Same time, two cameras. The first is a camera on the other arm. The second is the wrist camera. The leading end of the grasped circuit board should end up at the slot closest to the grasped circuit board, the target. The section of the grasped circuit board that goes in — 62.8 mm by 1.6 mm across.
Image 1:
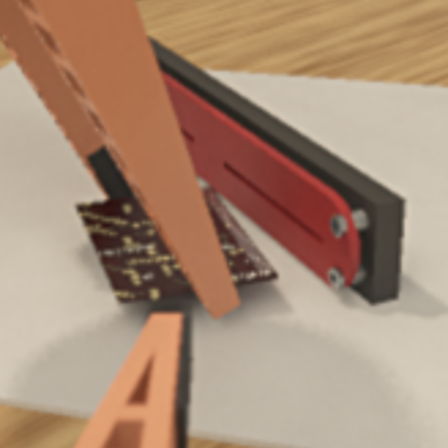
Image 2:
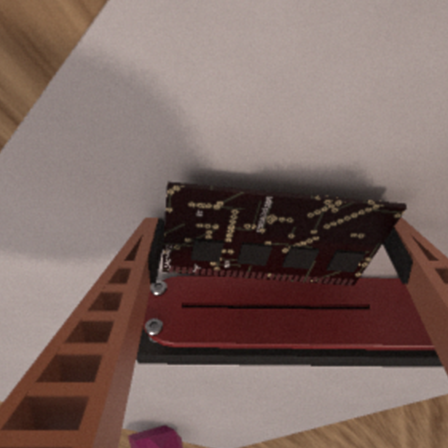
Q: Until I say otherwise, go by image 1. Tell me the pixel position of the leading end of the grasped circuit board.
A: (241, 228)
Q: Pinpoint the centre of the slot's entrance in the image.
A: (269, 200)
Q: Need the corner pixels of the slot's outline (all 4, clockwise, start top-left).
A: (224, 161), (323, 238), (322, 245), (224, 167)
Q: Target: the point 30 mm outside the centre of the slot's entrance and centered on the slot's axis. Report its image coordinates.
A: (170, 219)
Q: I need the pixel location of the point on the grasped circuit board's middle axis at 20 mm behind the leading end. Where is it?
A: (171, 238)
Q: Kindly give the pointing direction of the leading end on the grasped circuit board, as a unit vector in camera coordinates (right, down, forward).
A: [0.96, -0.16, 0.24]
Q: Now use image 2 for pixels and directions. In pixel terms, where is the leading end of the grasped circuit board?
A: (259, 277)
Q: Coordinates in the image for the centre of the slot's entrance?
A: (275, 306)
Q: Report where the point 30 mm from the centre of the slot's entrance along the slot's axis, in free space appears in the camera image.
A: (283, 256)
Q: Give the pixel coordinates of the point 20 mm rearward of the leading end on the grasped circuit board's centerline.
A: (272, 241)
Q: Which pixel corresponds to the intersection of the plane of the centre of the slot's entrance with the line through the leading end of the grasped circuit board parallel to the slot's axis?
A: (258, 294)
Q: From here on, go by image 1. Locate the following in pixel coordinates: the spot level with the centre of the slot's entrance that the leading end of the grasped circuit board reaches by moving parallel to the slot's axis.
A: (278, 221)
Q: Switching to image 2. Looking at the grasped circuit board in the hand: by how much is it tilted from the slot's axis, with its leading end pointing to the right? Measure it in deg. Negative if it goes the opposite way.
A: -8
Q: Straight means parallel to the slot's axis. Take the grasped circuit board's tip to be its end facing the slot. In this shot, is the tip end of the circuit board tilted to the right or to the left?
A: It's tilted to the left.
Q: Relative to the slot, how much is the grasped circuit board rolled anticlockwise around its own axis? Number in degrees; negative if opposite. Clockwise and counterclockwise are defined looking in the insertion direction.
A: 1
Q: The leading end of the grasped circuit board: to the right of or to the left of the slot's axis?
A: left
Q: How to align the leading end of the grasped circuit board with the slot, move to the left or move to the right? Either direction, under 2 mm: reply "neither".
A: right
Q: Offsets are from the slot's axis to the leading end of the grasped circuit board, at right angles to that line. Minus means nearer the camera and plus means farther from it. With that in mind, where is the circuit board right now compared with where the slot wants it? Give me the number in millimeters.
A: +3.3 mm
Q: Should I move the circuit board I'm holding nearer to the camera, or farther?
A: I should move it nearer.
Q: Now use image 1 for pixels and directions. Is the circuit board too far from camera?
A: No
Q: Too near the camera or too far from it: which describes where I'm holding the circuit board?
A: Too near the camera.
